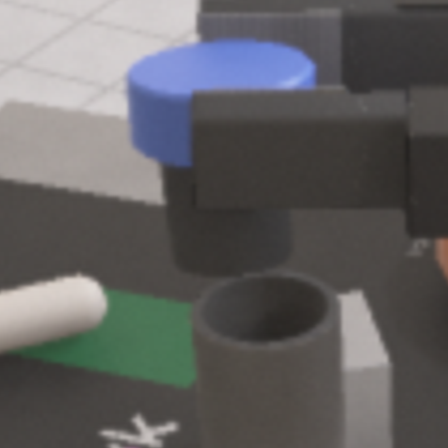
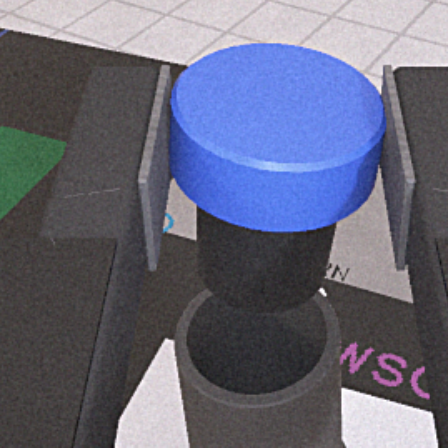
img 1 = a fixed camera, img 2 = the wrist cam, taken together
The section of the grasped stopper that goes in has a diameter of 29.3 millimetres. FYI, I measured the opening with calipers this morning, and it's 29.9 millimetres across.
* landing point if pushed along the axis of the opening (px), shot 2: (264, 305)
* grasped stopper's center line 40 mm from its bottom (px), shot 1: (219, 76)
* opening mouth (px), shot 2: (257, 332)
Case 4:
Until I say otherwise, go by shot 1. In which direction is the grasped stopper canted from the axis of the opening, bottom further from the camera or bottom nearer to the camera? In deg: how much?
nearer, 8°
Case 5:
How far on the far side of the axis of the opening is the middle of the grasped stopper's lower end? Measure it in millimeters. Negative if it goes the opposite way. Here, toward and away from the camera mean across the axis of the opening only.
1.9
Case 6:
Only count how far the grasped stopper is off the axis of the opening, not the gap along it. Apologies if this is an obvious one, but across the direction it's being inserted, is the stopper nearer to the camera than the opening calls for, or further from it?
further
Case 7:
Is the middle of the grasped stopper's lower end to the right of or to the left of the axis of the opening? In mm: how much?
left, 7.0 mm
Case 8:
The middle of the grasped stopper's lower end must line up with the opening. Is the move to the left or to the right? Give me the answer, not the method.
right
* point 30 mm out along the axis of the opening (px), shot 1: (257, 188)
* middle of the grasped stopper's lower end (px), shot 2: (261, 260)
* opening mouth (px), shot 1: (265, 308)
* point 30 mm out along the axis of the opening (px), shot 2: (247, 225)
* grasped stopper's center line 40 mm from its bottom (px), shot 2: (279, 106)
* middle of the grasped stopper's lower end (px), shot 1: (231, 254)
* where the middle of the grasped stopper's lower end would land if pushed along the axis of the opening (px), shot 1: (235, 306)
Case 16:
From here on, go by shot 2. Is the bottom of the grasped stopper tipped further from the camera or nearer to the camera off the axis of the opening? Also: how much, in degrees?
further, 1°
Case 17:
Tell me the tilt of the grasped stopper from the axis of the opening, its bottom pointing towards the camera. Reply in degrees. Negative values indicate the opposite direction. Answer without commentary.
-1
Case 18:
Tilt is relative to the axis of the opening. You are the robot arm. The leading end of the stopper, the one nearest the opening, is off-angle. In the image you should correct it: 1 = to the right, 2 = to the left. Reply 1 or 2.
1
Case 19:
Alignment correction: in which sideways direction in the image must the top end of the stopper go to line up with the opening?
Left
